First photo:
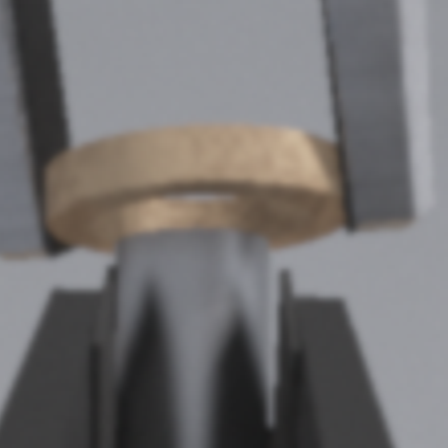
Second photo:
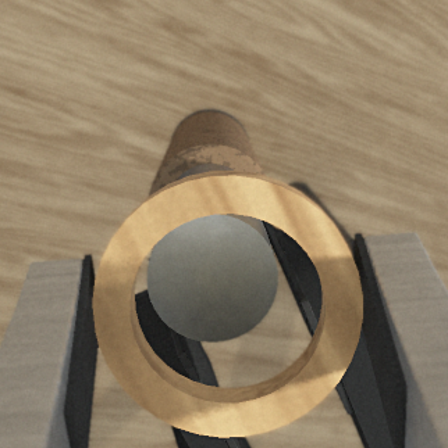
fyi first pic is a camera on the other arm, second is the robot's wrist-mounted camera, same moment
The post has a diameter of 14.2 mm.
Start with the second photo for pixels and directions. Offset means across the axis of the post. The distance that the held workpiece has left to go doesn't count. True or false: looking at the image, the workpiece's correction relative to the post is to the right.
False
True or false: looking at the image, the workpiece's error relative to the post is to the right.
True
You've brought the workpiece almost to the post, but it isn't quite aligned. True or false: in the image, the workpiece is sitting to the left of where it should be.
False
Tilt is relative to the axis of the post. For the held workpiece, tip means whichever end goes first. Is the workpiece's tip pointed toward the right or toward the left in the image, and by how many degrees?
Toward the right, 2°
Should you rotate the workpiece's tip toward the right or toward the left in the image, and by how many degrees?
Toward the left, 2°
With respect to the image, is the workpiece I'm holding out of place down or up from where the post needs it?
down
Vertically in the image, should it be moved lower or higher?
Higher
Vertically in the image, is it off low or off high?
Low
